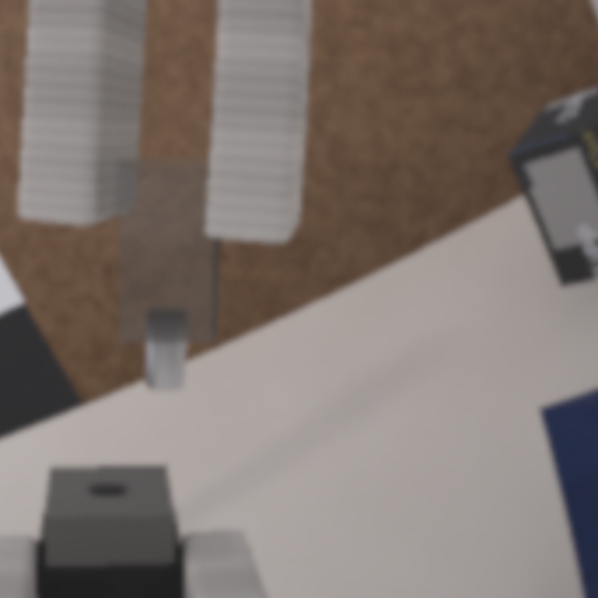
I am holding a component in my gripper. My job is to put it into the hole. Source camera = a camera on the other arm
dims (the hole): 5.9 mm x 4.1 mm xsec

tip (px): [165, 385]

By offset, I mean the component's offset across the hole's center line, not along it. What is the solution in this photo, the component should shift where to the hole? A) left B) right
A

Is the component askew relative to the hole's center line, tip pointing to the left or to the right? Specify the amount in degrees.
left, 1°

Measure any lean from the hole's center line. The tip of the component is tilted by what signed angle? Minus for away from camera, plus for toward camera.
-4°

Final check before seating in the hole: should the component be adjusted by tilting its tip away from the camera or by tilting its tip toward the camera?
It should be adjusted by tilting its tip 4° toward the camera.

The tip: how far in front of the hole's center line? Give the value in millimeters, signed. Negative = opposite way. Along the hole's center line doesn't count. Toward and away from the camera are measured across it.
5.3

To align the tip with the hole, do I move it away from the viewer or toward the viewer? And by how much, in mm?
away, 5.3 mm
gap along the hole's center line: 18.3 mm
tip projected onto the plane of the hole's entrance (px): [164, 506]
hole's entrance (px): [108, 489]

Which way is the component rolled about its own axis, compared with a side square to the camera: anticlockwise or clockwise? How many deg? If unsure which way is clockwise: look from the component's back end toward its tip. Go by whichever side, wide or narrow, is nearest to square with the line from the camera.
Unclear from this view: somewhere between 32° clockwise and 9° anticlockwise. I'd look again from closer, or from another side.
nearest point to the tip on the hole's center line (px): [106, 373]

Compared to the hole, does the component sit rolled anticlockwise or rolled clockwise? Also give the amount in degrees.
Unclear from this view: somewhere between 31° clockwise and 10° anticlockwise. A closer look or another angle would help.
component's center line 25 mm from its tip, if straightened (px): [164, 198]

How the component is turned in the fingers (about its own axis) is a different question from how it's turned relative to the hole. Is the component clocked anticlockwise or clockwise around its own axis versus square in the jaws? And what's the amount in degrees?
Hard to tell from this view: probably between 20° clockwise and 21° anticlockwise. I'd look again from closer, or from another side.
